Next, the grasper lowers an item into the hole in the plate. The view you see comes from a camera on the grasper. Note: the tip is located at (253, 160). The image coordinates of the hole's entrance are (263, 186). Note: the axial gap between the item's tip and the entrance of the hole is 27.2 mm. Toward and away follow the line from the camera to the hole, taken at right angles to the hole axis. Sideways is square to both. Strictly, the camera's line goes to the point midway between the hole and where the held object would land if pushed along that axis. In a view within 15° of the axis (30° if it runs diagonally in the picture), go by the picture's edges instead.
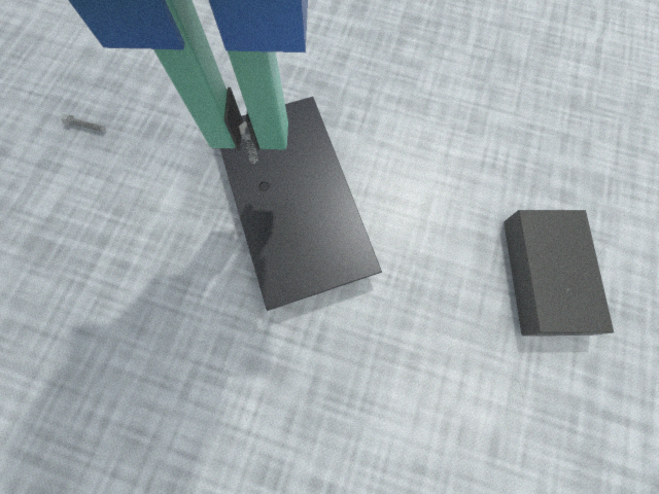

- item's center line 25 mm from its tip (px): (247, 128)
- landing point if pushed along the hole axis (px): (263, 186)
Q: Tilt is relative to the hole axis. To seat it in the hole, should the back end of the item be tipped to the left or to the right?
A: left
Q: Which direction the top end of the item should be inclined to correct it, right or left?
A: It should be inclined to the left.
